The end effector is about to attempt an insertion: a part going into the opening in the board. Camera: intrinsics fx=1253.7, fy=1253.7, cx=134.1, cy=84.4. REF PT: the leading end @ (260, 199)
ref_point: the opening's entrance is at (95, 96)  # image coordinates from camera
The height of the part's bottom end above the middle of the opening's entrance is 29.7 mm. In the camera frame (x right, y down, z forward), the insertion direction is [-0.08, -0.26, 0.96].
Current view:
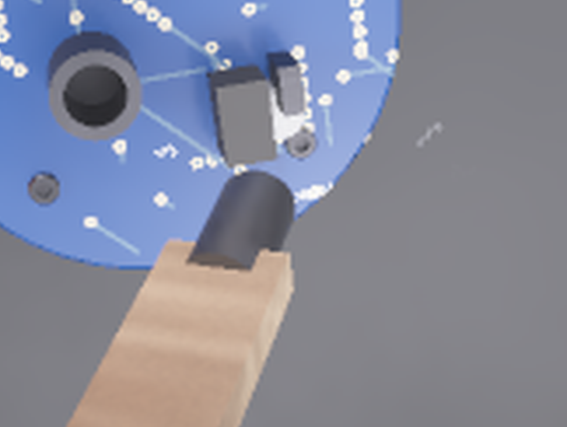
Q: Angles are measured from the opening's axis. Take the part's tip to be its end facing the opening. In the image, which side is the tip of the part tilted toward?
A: Right
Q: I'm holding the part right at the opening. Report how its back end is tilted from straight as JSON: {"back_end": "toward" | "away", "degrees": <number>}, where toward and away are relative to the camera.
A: {"back_end": "away", "degrees": 10}
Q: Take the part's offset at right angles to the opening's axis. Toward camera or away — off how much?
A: 7 mm away from the camera.
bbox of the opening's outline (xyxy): [63, 65, 127, 127]
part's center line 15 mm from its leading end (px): (211, 303)
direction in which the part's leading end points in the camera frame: [0.35, -0.52, 0.77]
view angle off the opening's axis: 16°
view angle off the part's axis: 41°
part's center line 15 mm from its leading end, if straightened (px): (292, 261)
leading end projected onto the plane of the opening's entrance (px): (214, 113)
